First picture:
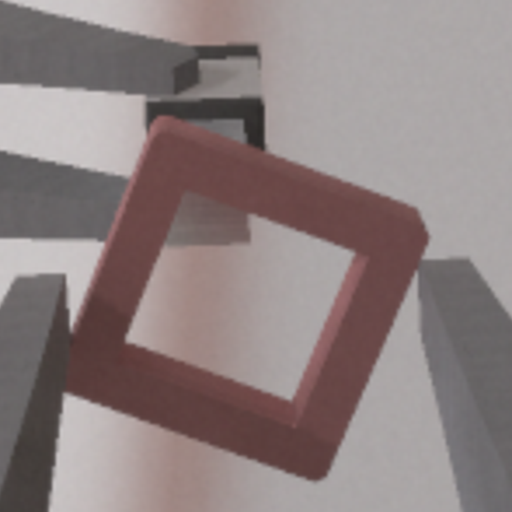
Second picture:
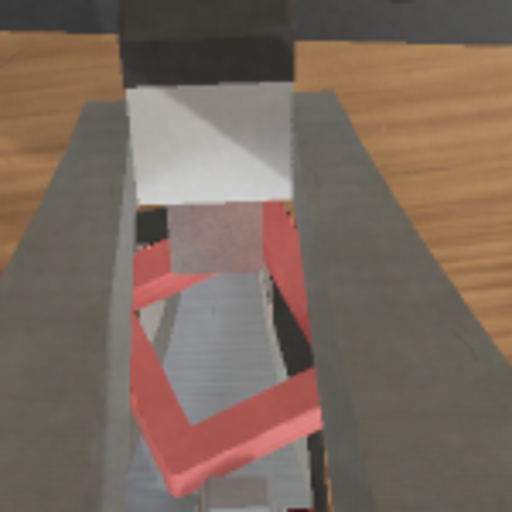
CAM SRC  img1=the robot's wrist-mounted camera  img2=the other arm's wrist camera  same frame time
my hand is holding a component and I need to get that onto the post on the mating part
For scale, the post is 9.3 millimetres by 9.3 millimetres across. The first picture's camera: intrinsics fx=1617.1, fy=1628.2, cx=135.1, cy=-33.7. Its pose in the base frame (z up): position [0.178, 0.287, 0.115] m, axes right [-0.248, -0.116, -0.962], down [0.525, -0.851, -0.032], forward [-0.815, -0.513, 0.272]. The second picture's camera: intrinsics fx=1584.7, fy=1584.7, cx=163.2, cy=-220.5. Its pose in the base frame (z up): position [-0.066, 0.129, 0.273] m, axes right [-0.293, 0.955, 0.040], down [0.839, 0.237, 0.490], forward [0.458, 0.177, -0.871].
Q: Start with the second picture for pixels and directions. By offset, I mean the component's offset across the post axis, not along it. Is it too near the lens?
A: No
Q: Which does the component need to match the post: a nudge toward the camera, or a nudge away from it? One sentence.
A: It needs a nudge toward the camera.
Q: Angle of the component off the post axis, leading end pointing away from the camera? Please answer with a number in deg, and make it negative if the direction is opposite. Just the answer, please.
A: -1
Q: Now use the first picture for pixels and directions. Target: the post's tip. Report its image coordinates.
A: (206, 205)
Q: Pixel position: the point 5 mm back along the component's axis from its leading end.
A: (241, 309)
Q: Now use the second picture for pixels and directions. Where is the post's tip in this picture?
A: (216, 232)
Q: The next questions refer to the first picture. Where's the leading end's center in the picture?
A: (239, 287)
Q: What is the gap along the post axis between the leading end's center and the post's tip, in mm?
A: 24.9 mm
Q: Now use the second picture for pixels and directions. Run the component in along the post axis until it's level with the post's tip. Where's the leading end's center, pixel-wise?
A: (221, 205)
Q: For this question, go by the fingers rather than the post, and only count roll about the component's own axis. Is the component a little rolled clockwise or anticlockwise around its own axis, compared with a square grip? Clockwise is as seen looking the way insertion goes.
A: clockwise
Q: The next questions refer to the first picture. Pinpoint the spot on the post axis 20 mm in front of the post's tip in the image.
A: (205, 276)
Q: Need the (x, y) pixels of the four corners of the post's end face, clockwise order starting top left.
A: (161, 166), (246, 162), (250, 243), (166, 247)
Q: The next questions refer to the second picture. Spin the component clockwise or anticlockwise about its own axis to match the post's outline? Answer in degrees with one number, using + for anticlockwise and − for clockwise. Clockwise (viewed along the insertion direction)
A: 24
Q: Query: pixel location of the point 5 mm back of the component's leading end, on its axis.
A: (227, 345)
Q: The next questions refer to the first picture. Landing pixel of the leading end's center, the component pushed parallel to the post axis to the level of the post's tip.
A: (235, 197)
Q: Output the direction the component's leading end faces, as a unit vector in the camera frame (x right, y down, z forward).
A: [0.02, -0.20, 0.98]
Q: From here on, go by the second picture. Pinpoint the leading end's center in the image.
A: (226, 324)
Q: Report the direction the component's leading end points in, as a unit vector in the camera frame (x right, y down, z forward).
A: [-0.05, -0.72, -0.70]
